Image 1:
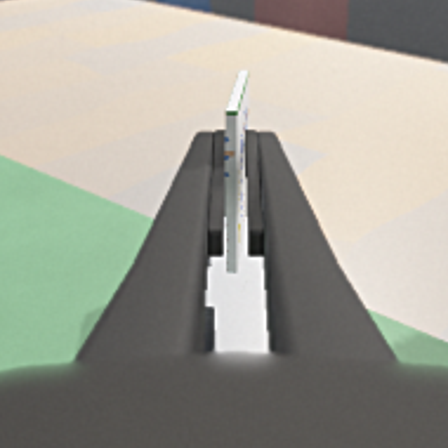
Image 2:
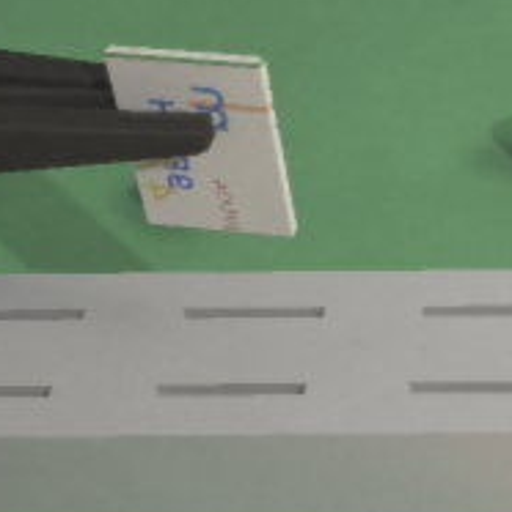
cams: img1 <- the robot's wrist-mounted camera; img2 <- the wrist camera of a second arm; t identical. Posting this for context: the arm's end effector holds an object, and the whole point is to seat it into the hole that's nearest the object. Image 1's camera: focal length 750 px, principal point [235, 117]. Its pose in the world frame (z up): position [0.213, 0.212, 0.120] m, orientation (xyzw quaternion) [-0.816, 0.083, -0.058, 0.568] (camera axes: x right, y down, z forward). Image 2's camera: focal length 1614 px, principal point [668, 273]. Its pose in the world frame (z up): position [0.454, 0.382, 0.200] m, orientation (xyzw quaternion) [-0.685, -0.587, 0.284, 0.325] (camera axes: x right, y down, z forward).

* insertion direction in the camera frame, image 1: [0.00, 0.94, 0.35]
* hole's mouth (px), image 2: [252, 312]
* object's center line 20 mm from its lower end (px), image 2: [198, 122]
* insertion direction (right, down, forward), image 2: [0.01, 0.78, 0.63]
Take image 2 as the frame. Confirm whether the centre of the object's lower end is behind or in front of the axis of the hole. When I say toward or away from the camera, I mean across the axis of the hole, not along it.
in front
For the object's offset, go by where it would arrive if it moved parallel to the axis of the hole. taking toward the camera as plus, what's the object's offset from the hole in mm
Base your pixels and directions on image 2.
+5.8 mm
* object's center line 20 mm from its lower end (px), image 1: [238, 148]
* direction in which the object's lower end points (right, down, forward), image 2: [0.01, 0.78, 0.63]
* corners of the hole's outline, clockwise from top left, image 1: [201, 306], [213, 305], [217, 379], [204, 379]
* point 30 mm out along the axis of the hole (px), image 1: [207, 212]
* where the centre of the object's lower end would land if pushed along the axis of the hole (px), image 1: [237, 338]
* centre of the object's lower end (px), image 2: [222, 226]
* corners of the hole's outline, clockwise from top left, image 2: [182, 308], [325, 307], [323, 317], [179, 318]
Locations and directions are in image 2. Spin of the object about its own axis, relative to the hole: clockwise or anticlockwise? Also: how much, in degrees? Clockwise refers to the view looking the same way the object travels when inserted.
clockwise, 9.1°
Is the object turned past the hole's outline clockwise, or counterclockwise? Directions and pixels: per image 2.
clockwise
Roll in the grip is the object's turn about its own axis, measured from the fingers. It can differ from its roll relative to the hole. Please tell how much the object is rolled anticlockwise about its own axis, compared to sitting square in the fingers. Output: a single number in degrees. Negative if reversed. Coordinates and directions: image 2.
-5.7
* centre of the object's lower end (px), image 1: [237, 241]
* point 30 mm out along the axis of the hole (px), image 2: [220, 170]
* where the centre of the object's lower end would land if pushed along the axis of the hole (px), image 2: [247, 335]
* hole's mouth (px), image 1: [209, 340]
